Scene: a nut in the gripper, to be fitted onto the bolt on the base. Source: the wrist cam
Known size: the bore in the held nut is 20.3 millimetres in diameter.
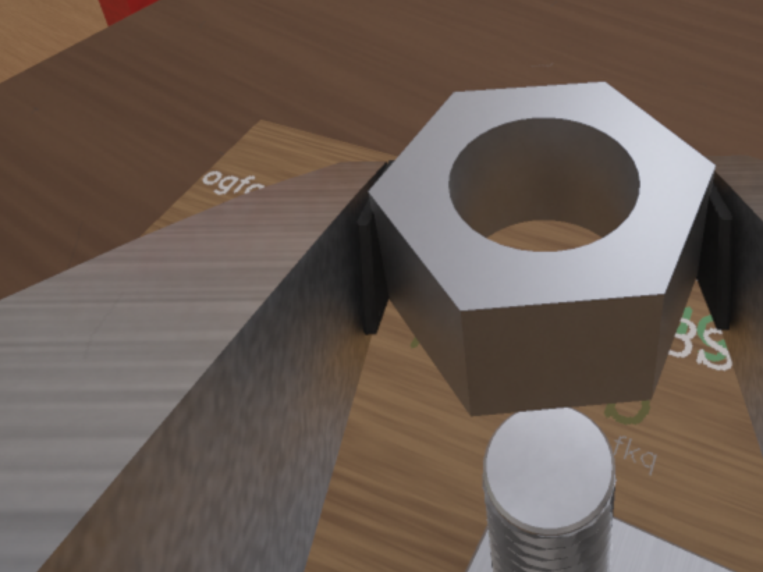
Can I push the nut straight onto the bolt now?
Yes. It's lined up and straight, so guide it straight on.

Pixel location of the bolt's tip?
(548, 462)

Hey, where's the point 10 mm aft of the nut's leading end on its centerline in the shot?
(544, 224)

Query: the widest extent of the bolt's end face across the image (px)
125

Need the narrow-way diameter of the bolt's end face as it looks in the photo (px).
122

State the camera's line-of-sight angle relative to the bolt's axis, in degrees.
29

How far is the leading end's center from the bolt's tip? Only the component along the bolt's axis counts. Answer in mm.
39.3 mm

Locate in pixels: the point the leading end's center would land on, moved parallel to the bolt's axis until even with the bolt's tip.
(548, 462)

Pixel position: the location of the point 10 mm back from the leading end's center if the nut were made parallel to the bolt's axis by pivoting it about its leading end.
(543, 224)
